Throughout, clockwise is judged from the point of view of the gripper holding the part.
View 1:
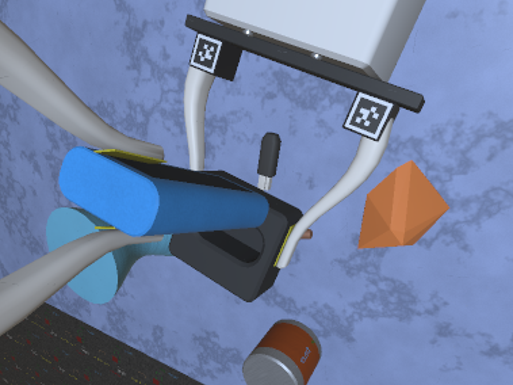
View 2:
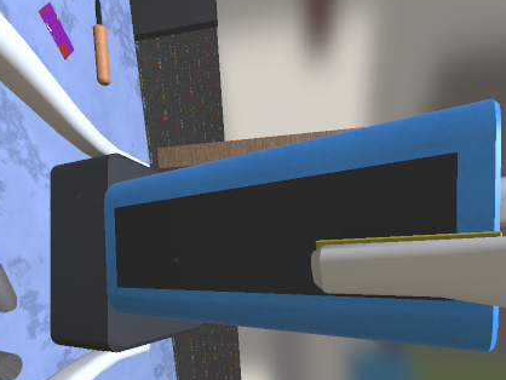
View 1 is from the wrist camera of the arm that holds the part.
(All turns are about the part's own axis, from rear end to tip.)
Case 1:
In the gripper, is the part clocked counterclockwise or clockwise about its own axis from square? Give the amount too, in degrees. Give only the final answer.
24° clockwise

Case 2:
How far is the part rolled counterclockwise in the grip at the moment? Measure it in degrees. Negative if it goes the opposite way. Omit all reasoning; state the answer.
-24
